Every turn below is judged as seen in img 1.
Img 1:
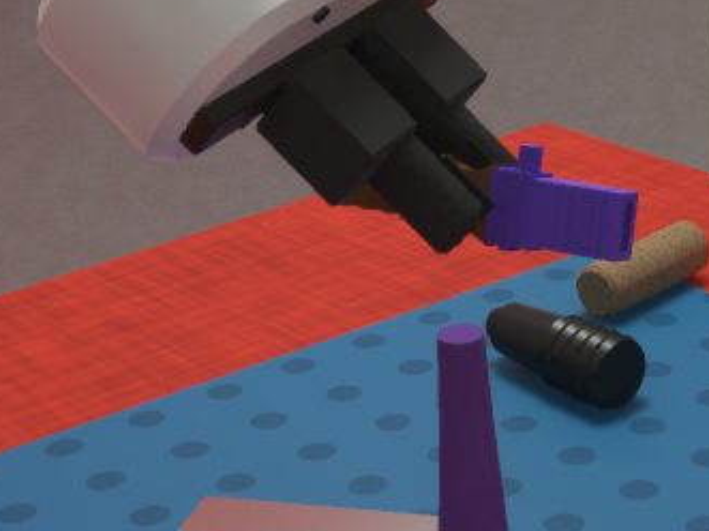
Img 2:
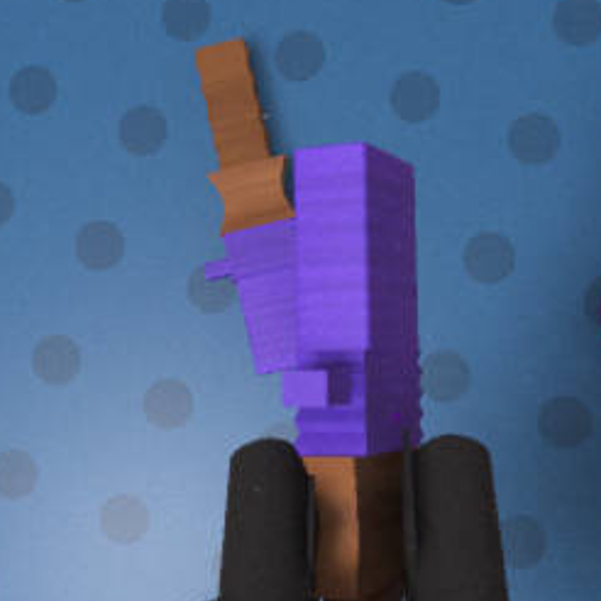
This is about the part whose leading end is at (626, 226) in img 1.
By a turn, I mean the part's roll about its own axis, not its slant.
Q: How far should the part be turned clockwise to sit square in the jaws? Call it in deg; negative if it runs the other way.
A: -23
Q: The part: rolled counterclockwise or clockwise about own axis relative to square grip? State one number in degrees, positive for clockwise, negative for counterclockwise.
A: 23
